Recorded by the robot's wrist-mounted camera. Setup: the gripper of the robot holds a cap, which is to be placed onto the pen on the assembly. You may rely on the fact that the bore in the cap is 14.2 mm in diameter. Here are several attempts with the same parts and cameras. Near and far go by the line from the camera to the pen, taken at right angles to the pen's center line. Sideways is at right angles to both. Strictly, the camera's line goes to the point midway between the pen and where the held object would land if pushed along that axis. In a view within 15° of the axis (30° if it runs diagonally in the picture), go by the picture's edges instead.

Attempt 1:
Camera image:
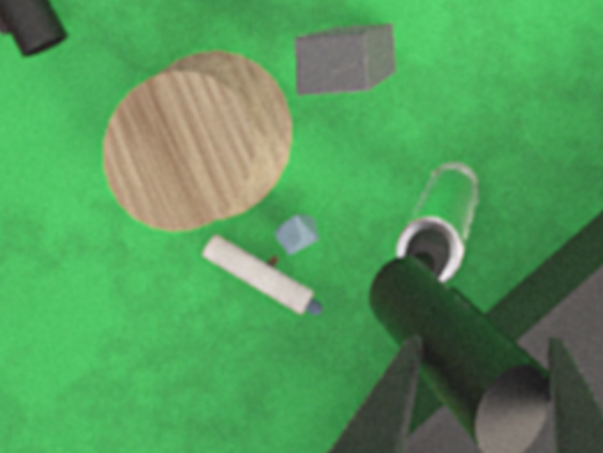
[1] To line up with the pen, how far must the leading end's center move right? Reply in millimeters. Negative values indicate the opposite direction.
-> 3.7
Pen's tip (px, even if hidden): x=419, y=273
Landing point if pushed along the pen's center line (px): x=404, y=274
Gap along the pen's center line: 8.1 mm

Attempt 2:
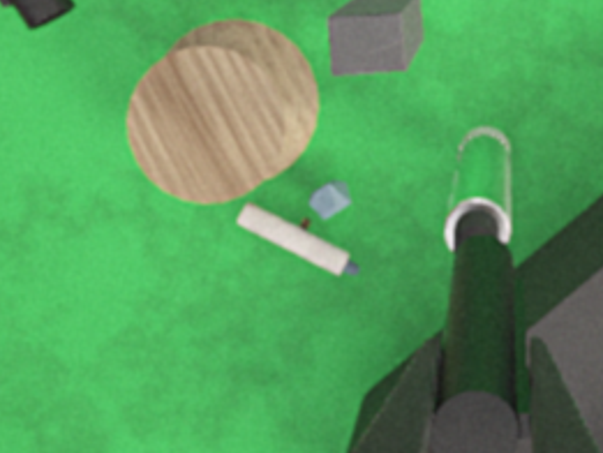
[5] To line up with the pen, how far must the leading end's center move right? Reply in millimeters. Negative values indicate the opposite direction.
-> -2.6
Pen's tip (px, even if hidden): x=473, y=258
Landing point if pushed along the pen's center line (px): x=483, y=258
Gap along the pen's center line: 2.3 mm

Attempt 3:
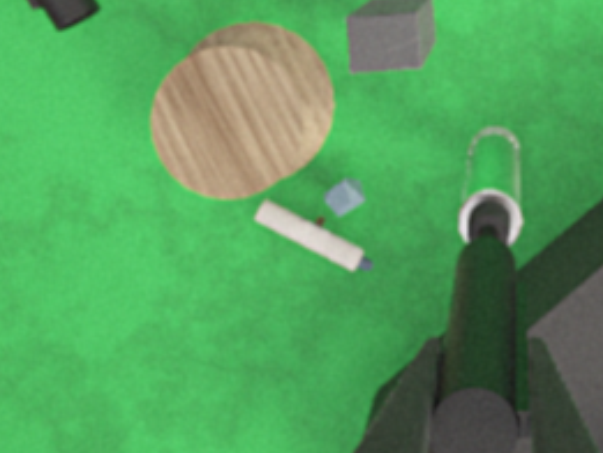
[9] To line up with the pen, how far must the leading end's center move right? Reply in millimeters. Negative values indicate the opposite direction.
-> 0.0
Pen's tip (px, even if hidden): x=487, y=246
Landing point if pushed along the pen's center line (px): x=487, y=246
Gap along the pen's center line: 10.3 mm

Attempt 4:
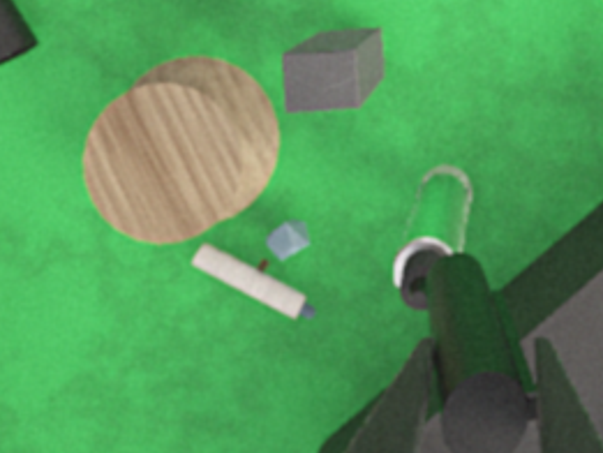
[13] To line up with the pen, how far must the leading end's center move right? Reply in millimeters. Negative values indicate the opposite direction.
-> -8.7
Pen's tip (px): x=418, y=299
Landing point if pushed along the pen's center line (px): x=456, y=278
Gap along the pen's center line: 2.3 mm

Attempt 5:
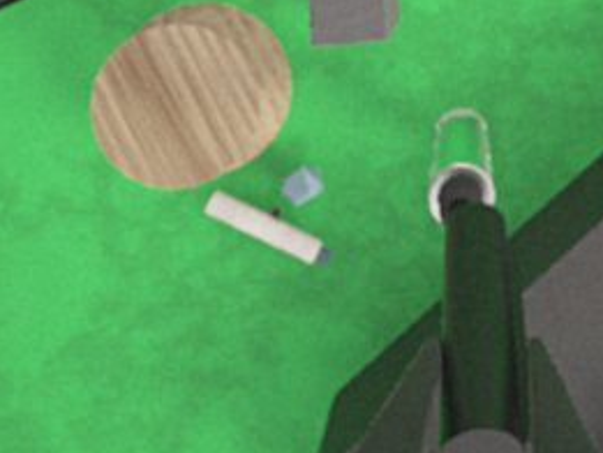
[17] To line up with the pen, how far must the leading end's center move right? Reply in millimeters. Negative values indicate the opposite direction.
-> -3.9
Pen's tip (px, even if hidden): x=460, y=219
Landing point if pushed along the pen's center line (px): x=475, y=220
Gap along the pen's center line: 2.9 mm

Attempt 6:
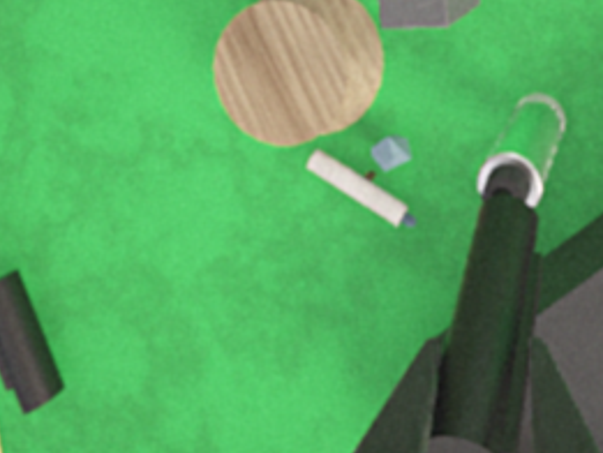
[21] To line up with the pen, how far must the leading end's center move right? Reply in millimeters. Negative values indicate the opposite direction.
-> -3.5
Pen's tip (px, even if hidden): x=497, y=208
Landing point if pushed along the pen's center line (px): x=513, y=205
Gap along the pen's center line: 6.4 mm

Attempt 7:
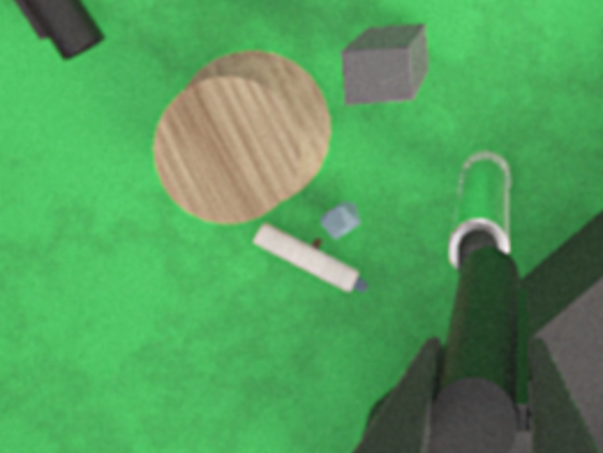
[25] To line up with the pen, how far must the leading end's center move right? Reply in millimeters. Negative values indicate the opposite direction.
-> -3.8
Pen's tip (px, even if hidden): x=475, y=274
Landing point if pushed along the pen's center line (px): x=491, y=238
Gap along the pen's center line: 19.8 mm

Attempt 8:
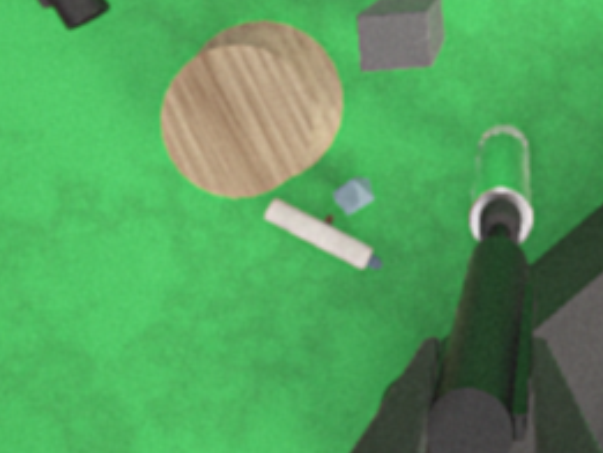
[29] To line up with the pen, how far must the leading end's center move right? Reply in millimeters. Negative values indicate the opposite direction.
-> 0.0
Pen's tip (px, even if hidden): x=499, y=243
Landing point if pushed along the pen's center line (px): x=499, y=244
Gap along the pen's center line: 11.1 mm
